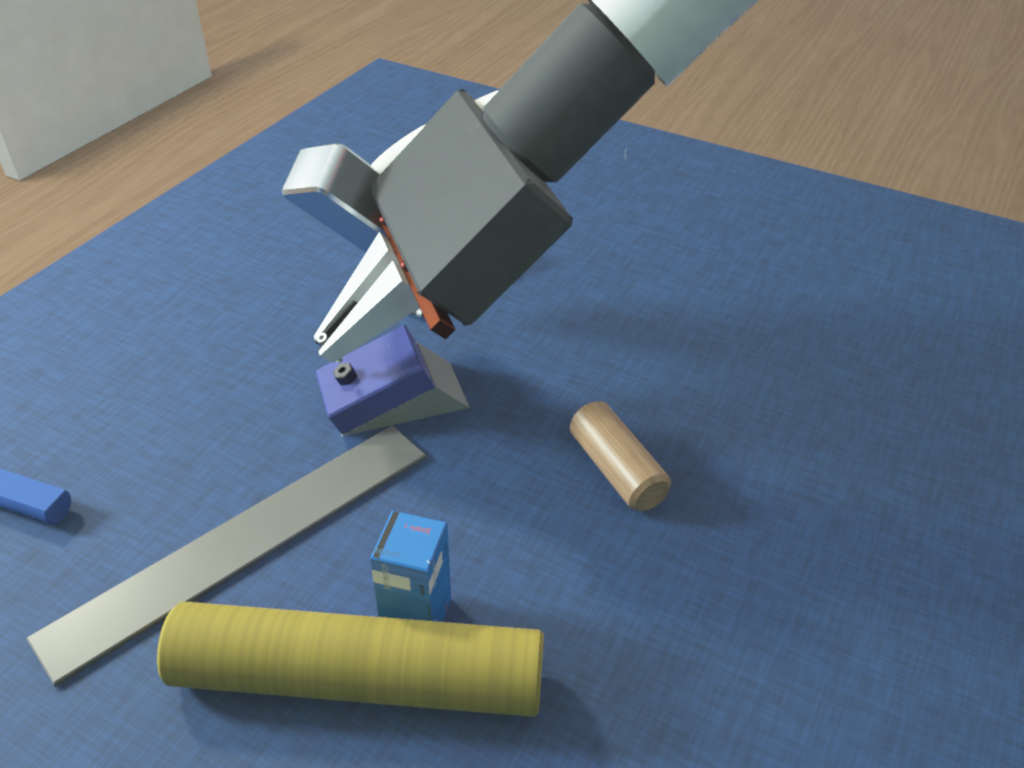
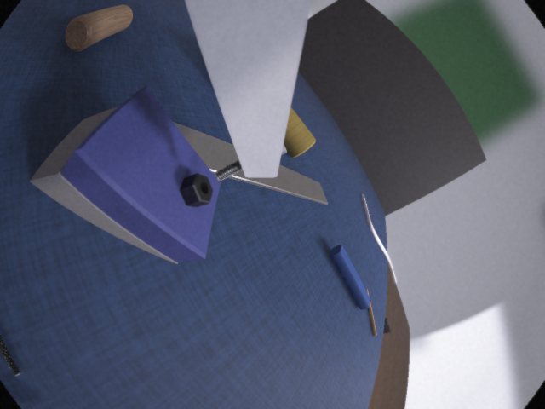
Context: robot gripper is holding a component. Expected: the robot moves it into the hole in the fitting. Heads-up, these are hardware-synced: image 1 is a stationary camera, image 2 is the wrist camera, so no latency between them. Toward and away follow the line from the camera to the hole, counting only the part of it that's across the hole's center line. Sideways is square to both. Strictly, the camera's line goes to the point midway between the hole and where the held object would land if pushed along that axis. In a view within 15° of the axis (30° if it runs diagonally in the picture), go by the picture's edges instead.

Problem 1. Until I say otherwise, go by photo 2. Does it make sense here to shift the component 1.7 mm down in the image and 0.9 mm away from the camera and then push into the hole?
Not yet. Tilt the component's tail end 8° down in the image and 10° toward the camera, pivoting on its tip. Then make that move, and guide it straight in.

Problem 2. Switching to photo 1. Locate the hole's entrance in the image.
[342, 369]

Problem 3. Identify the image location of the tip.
[339, 360]

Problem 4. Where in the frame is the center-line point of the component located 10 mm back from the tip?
[330, 348]

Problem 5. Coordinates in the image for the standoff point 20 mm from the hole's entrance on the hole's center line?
[320, 340]

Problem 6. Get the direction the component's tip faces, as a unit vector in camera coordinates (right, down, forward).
[0.24, 0.46, 0.86]

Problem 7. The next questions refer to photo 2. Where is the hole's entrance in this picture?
[204, 187]

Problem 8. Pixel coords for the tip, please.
[217, 176]

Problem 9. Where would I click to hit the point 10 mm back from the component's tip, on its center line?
[250, 160]

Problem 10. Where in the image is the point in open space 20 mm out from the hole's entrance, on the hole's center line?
[269, 166]

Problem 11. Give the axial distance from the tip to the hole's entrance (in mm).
5.8 mm

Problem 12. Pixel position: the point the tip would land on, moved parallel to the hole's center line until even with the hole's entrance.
[201, 182]

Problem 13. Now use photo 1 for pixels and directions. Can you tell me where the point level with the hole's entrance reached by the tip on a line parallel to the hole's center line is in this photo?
[345, 368]
